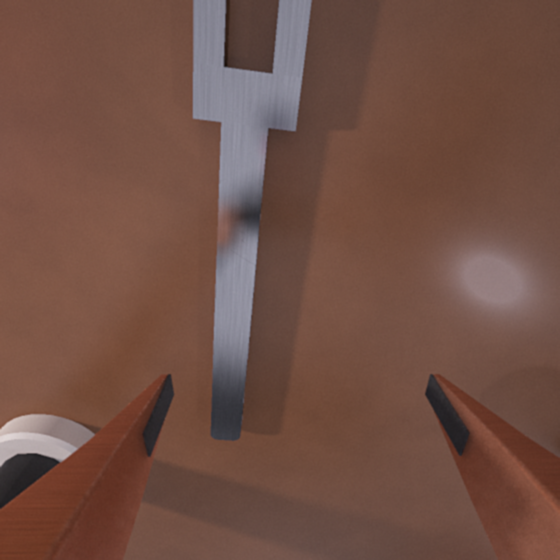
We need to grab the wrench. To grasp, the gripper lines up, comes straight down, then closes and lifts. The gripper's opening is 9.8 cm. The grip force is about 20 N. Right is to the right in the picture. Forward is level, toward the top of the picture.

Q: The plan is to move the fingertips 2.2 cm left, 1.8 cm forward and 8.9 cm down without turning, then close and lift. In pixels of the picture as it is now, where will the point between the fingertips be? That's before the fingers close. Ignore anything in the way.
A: [254, 257]

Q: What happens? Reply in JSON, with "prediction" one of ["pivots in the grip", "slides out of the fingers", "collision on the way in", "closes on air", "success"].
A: {"prediction": "success"}

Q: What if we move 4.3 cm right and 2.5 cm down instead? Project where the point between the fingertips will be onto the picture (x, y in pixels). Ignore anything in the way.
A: [391, 344]

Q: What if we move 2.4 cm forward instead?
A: [302, 331]

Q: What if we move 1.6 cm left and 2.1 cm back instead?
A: [260, 424]

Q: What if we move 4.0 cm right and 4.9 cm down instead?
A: [371, 317]
